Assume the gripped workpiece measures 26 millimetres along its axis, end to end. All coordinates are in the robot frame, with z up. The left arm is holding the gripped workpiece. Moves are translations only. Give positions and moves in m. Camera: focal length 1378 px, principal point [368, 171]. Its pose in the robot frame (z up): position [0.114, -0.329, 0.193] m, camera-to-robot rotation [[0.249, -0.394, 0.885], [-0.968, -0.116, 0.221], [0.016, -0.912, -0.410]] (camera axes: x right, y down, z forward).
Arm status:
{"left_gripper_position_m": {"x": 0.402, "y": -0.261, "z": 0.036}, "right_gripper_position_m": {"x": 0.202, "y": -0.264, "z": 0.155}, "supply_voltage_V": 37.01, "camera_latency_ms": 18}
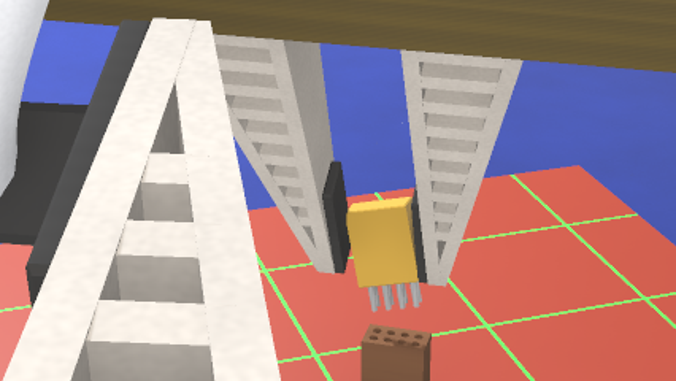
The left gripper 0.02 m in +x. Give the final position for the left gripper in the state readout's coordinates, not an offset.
{"x": 0.422, "y": -0.261, "z": 0.036}
